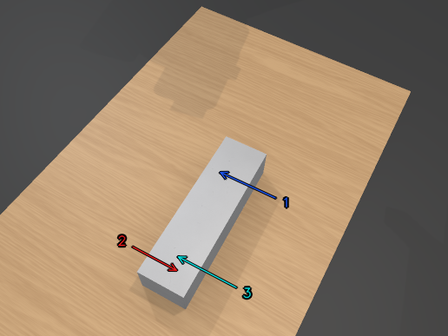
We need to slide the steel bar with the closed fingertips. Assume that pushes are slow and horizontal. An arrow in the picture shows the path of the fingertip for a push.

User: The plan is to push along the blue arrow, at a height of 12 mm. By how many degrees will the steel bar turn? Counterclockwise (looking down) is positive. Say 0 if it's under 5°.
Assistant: 27
